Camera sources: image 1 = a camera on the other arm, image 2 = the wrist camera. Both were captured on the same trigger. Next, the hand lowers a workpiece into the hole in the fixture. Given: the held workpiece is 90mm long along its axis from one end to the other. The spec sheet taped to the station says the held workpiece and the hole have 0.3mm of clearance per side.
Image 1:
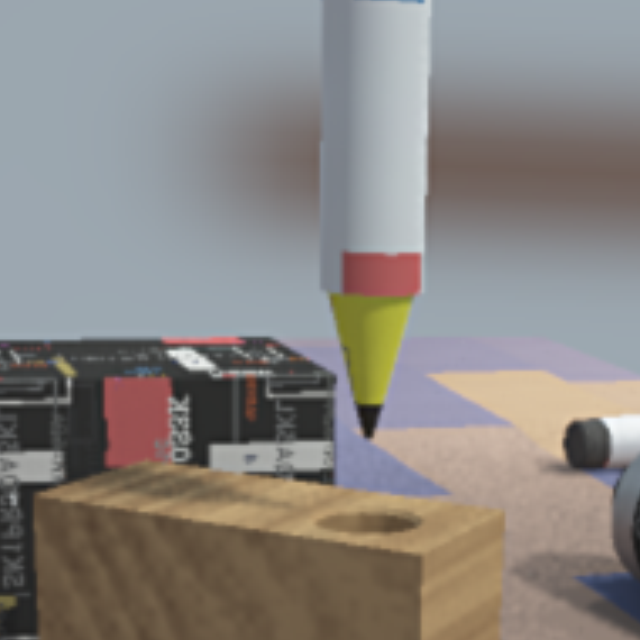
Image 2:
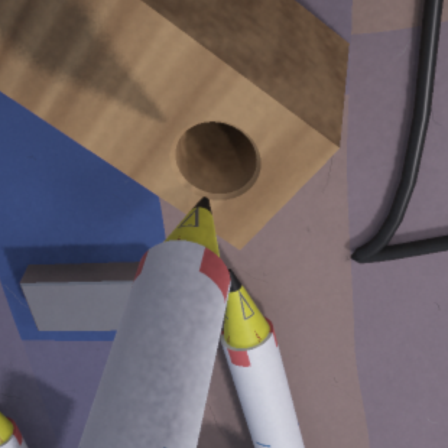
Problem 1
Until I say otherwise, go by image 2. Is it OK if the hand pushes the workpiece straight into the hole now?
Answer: Yes. It's lined up and straight, so push it straight in.
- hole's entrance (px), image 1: (366, 519)
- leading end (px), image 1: (368, 437)
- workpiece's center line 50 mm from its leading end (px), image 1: (374, 99)
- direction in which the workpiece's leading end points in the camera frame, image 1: [-0.04, 0.96, 0.29]
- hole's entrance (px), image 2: (215, 161)
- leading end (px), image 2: (205, 200)
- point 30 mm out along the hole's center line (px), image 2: (189, 257)
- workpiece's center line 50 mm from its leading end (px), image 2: (151, 399)
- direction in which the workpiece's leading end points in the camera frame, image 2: [0.16, -0.71, 0.69]
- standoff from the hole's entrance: 13.0 mm
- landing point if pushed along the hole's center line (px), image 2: (215, 161)
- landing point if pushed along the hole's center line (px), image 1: (366, 519)
